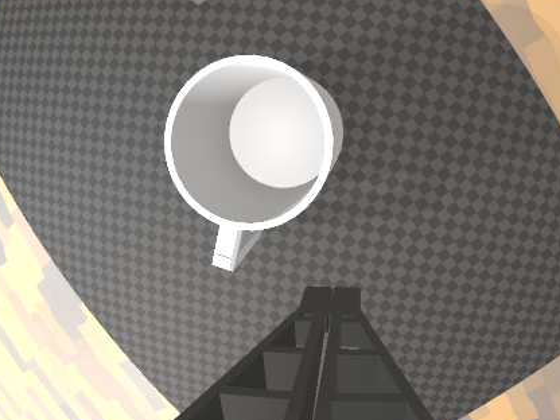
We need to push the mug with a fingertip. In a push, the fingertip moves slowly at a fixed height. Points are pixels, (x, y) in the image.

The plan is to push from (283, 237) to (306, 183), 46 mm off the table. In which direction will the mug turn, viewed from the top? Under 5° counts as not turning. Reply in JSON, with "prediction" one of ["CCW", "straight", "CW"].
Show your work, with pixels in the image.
In the image, it goes mostly up.
The center of mass is at (267, 146).
The push's line passes right of the center of mass.
Pushing up, right of the center of mass, turns it counterclockwise.
Answer: {"prediction": "CCW"}
